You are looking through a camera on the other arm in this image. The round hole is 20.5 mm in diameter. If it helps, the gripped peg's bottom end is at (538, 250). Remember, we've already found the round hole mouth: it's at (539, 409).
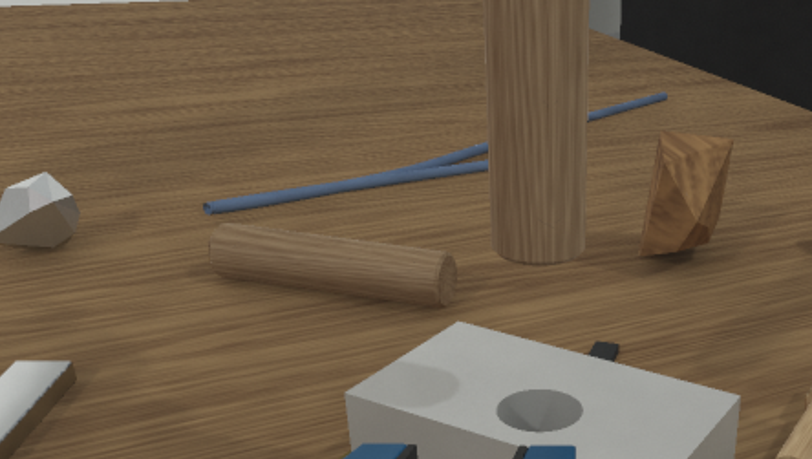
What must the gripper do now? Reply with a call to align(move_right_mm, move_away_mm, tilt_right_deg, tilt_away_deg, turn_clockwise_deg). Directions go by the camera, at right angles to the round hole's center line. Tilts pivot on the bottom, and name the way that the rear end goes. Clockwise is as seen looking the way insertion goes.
align(0.0, 0.0, 0, 0, 0)
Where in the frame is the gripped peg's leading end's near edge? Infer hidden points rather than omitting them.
(538, 265)
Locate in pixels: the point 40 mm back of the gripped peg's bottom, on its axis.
(536, 56)
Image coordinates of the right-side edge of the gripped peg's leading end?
(579, 250)
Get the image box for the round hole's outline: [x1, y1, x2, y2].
[496, 389, 582, 431]
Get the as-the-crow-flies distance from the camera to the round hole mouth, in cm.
24.4 cm
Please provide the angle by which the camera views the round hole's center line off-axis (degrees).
60 degrees
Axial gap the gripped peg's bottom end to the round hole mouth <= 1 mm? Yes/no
No
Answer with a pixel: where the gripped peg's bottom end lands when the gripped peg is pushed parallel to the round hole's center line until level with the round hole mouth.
(539, 409)
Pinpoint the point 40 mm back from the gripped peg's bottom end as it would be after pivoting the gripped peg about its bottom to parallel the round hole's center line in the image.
(537, 57)
